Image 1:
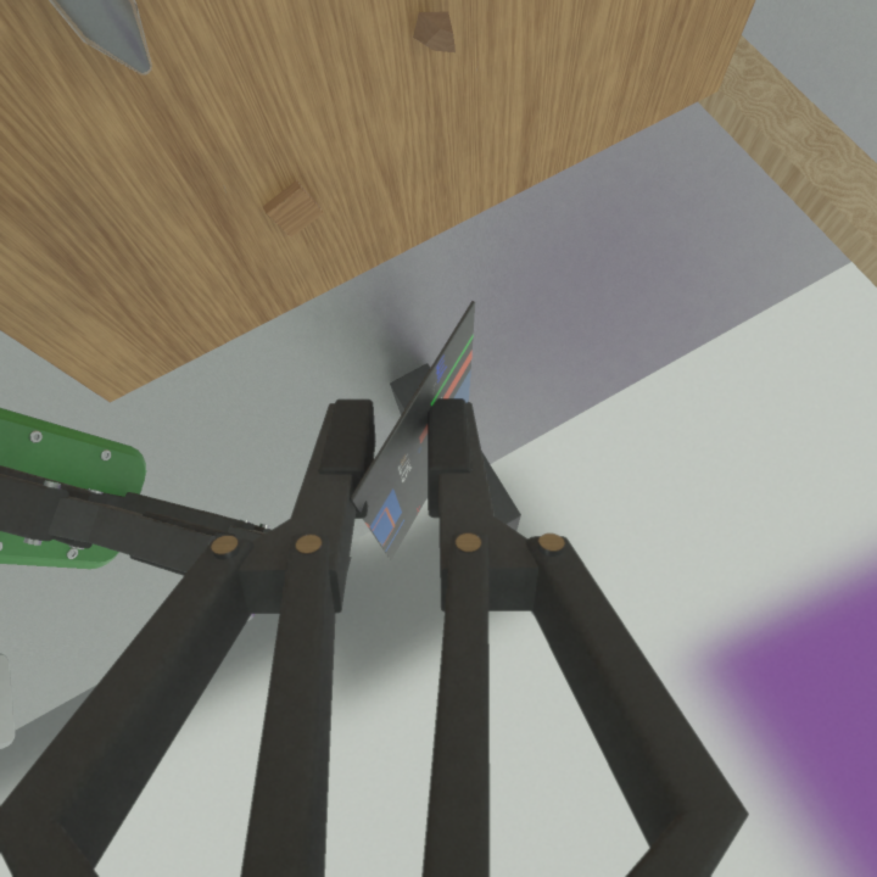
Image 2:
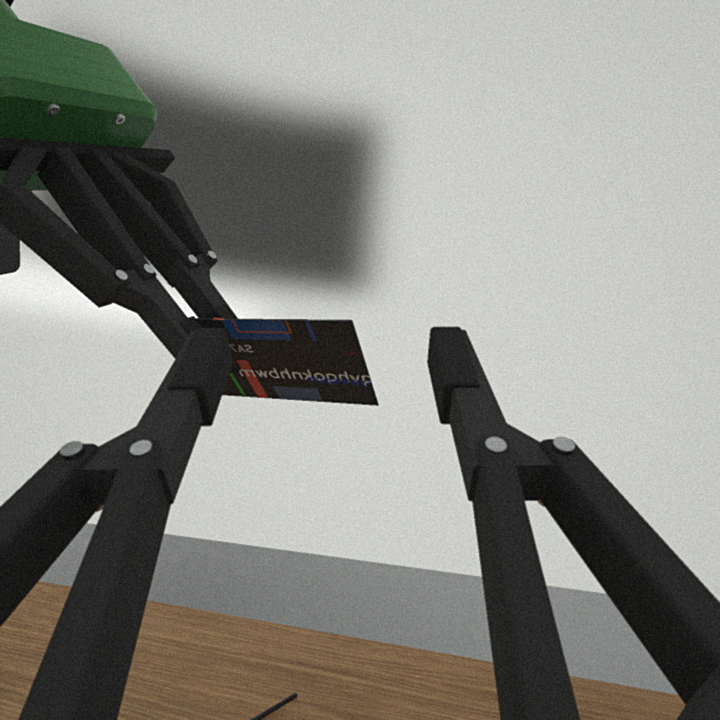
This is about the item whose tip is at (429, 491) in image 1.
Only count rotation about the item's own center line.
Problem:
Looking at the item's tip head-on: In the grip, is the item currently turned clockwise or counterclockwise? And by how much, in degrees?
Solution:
counterclockwise, 29.8°
